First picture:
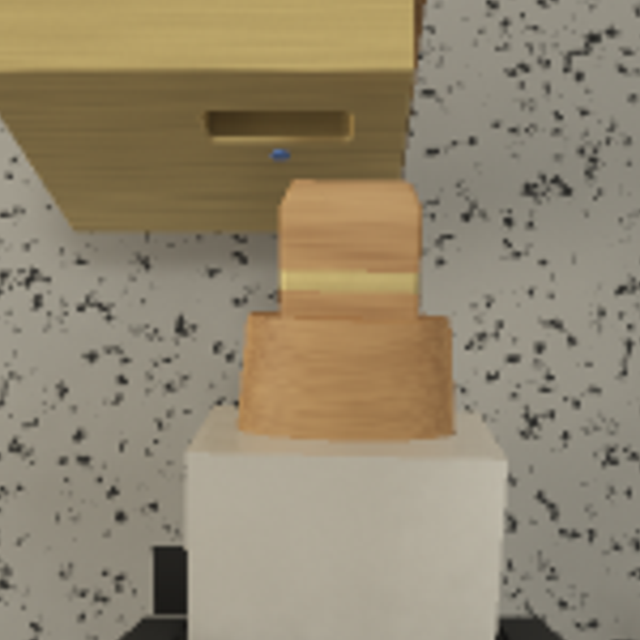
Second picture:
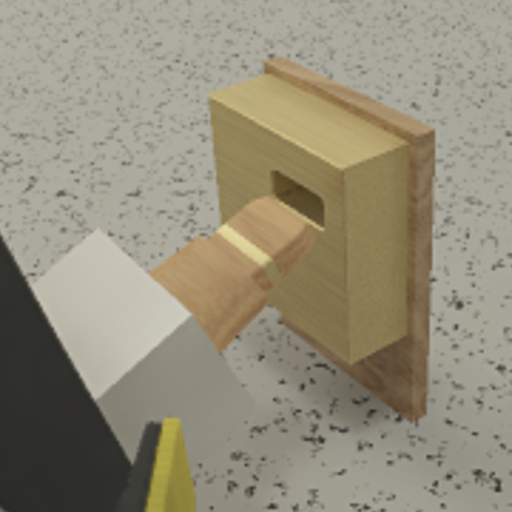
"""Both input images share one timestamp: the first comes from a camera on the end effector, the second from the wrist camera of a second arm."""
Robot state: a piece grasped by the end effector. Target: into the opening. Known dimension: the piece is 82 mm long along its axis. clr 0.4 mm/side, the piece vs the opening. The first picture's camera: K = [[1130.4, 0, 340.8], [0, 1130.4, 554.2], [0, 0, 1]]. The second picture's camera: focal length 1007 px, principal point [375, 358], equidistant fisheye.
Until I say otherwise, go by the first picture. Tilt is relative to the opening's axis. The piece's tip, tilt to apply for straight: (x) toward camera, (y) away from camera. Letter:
y
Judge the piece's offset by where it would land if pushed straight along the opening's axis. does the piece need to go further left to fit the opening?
yes
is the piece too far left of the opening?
no
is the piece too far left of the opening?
no
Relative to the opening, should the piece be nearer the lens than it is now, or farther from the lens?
Farther
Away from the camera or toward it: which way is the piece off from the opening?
toward
